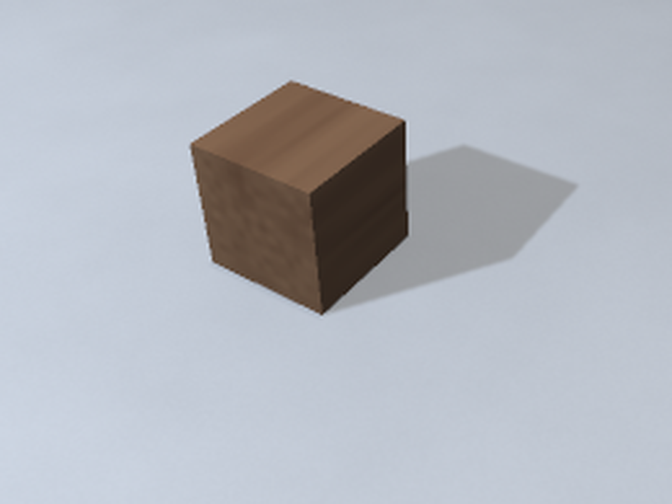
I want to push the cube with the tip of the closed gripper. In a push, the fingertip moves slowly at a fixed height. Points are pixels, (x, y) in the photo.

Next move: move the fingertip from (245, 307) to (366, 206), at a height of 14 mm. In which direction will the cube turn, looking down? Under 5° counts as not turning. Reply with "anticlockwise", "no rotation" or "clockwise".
anticlockwise
